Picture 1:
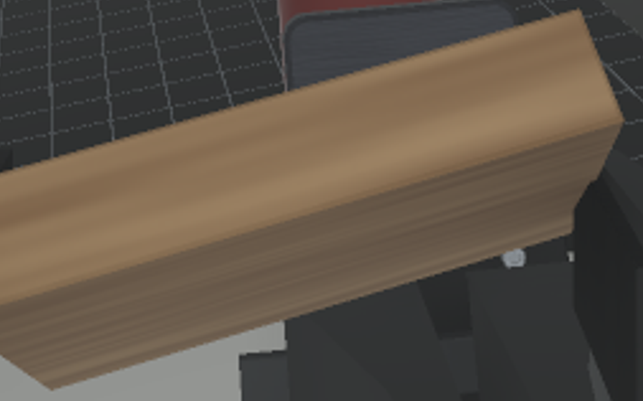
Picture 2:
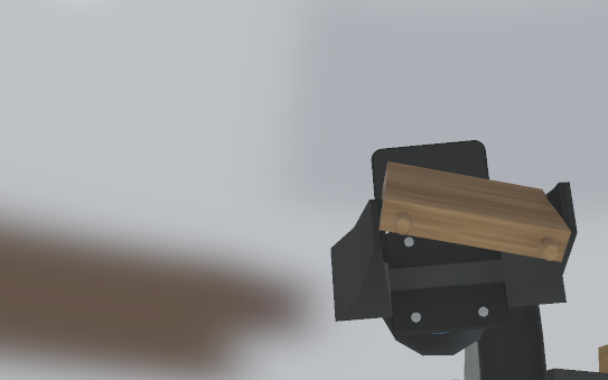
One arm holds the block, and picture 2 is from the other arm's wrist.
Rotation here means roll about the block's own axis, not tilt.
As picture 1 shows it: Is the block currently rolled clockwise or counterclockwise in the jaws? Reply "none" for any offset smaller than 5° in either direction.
Counterclockwise

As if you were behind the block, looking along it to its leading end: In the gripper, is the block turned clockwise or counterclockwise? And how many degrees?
Counterclockwise, 15°

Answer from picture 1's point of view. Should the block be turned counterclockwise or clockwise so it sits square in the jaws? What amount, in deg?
Clockwise, 15°

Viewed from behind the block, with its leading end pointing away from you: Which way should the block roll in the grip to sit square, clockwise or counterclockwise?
Clockwise

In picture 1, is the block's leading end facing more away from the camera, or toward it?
Away

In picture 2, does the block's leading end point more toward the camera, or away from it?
Toward
